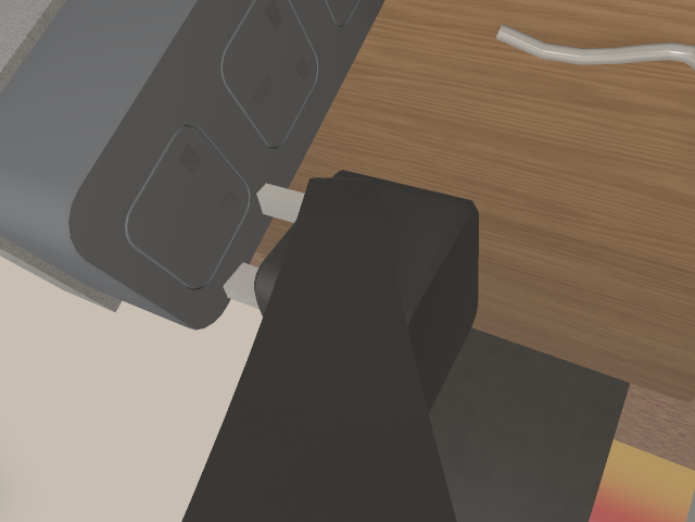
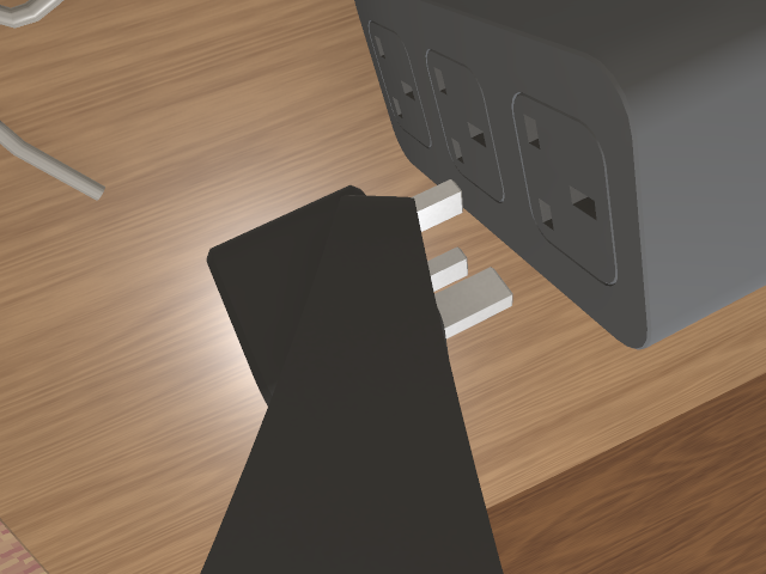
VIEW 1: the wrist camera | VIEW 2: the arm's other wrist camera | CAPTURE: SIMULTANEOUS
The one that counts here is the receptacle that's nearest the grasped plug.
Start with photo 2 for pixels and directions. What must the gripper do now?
Roll the grasped plug 19° counterclockwise, as seen from its tail end. Shift the grasped plug 6.2 mm up in the image and 4.8 mm away from the camera. Then guide it straight in.
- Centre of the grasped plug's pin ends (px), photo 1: (251, 257)
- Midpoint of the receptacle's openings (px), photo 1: (195, 211)
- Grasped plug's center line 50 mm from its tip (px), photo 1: (445, 321)
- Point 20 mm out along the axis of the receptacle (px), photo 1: (255, 230)
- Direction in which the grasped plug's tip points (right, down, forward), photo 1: [-0.86, -0.27, 0.43]
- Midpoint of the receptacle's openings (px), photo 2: (562, 189)
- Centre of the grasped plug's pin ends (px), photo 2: (484, 259)
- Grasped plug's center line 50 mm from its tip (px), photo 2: (262, 367)
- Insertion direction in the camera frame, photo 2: [0.89, -0.43, 0.14]
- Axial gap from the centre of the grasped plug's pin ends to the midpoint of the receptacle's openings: 24.1 mm
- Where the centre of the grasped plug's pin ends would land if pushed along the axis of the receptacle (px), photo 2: (584, 211)
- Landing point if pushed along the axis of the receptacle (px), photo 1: (176, 232)
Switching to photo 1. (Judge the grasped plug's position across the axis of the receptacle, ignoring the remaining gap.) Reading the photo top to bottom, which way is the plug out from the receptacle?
Toward the bottom
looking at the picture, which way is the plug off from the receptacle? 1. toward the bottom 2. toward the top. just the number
1
